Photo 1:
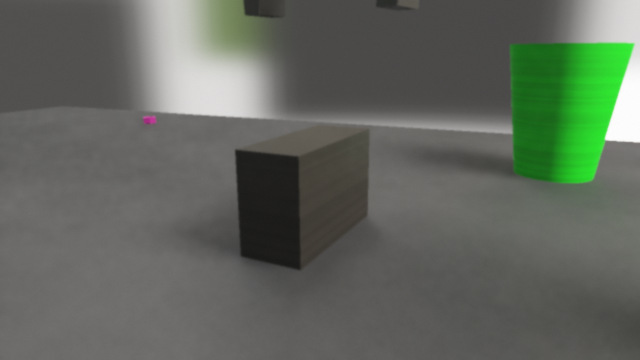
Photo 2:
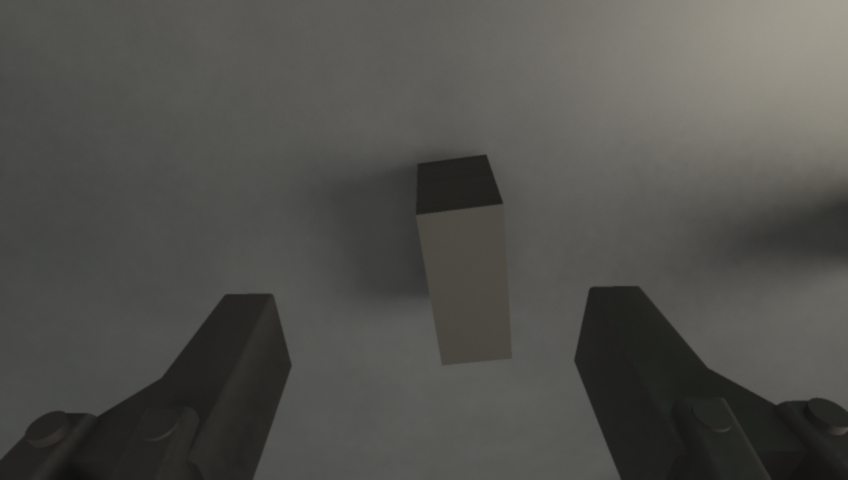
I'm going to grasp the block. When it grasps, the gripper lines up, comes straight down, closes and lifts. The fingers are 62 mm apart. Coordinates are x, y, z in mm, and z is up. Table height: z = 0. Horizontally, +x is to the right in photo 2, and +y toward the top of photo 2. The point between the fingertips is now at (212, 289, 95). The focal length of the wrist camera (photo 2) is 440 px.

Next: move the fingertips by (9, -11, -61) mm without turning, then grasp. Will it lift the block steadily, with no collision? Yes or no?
Yes

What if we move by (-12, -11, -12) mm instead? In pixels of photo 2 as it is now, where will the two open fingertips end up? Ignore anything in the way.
(256, 332) and (509, 327)

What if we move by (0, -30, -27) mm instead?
(324, 343) and (534, 339)

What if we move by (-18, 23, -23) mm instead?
(214, 185) and (489, 179)

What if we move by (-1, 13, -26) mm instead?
(298, 218) and (552, 212)

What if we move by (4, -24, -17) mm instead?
(329, 355) and (559, 350)

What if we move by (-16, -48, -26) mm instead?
(280, 387) and (476, 383)

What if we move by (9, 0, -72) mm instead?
(365, 187) and (543, 183)
